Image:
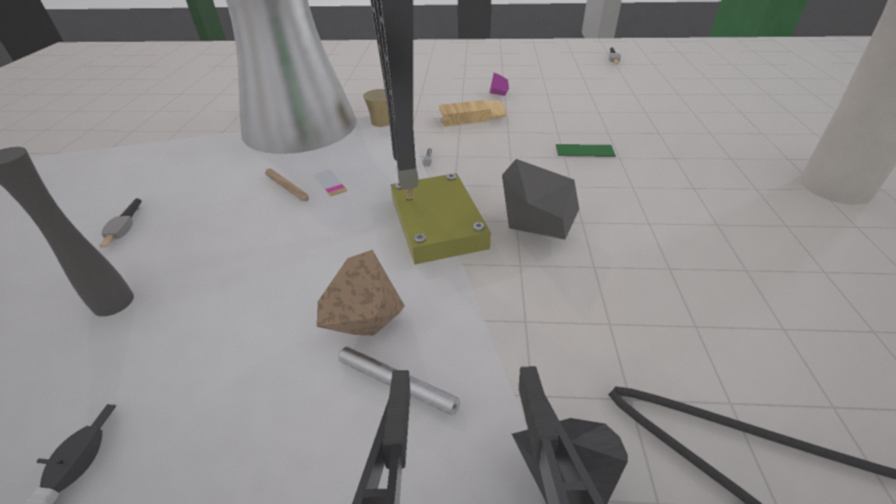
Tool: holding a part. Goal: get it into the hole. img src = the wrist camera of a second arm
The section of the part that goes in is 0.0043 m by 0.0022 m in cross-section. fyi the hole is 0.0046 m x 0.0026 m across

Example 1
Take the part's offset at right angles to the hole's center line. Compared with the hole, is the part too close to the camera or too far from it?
Too close
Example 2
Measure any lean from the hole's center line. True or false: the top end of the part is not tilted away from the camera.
True
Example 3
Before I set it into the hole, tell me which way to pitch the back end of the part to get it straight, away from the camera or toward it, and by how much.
Away from the camera by 9°
